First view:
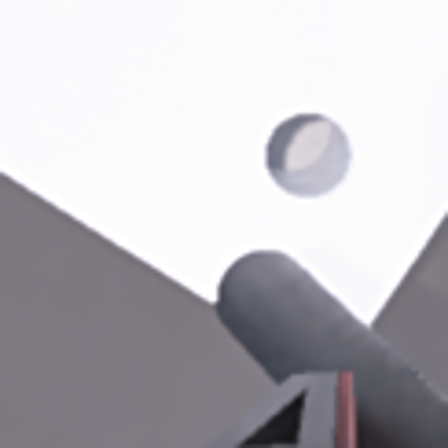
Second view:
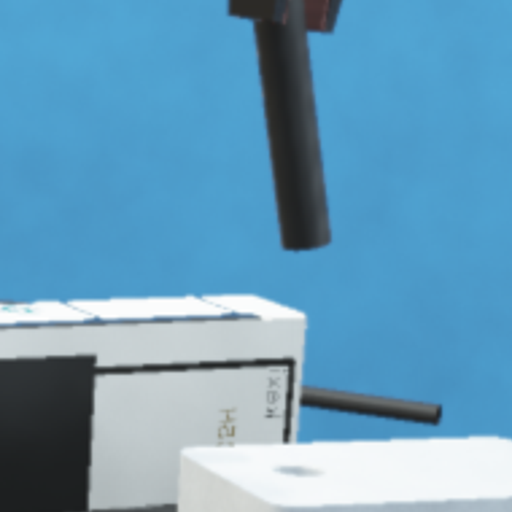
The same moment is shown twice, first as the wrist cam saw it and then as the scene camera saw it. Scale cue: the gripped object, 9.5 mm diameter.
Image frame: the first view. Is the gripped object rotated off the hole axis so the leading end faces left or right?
left

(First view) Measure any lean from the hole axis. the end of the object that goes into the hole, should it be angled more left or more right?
right

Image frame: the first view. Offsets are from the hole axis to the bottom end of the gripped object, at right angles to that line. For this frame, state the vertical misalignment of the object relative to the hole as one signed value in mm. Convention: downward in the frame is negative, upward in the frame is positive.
-7.0 mm

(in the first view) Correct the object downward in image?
No

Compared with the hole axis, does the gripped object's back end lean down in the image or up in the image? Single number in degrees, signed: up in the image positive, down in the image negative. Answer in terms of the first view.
-7

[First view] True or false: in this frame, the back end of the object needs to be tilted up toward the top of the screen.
True

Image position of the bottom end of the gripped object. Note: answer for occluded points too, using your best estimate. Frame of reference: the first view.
(262, 294)

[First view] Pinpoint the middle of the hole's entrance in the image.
(308, 155)

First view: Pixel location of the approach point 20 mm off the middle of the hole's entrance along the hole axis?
(330, 185)

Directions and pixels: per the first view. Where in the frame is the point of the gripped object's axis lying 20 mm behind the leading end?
(329, 363)

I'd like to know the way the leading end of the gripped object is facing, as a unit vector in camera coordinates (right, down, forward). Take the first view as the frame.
[-0.42, -0.27, 0.87]

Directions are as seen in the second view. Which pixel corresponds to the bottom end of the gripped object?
(306, 243)

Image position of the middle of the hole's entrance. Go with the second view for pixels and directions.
(299, 469)

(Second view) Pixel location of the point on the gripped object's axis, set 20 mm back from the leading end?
(293, 135)

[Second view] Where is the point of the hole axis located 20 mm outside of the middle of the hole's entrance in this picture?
(307, 362)

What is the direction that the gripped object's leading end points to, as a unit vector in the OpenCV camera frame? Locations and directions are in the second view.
[0.14, 0.87, 0.48]

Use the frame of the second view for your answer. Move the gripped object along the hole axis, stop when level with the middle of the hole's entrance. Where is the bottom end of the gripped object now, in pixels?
(290, 455)

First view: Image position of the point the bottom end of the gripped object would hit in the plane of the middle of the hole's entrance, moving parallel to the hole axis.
(228, 220)

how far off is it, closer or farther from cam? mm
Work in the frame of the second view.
farther, 11.4 mm

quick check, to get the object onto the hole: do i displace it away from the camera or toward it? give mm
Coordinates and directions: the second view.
toward the camera, 11.4 mm

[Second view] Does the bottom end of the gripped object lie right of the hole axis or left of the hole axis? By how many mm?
1.9 mm left

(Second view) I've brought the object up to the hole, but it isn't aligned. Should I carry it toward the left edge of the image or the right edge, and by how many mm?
The right edge, 1.9 mm
